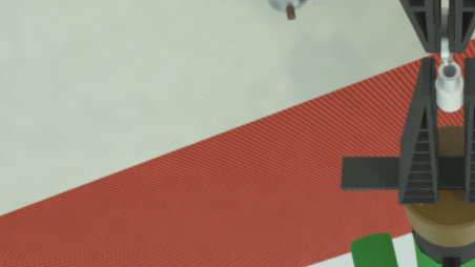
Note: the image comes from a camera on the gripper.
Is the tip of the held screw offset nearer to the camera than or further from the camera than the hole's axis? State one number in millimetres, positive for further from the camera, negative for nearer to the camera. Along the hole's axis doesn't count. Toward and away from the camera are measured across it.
1
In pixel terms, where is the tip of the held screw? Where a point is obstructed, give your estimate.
x=446, y=61
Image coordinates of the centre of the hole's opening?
x=449, y=71
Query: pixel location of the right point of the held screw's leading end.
x=452, y=60
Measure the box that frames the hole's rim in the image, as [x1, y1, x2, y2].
[442, 64, 456, 77]
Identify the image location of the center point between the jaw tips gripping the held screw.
x=445, y=31
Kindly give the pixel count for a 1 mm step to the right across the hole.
2.8
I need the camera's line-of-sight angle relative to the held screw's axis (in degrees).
29
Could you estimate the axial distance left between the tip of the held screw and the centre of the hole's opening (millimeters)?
6
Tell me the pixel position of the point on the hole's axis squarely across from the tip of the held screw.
x=449, y=62
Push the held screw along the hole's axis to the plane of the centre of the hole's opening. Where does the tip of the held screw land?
x=446, y=69
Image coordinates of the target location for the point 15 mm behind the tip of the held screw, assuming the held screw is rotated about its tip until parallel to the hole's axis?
x=446, y=38
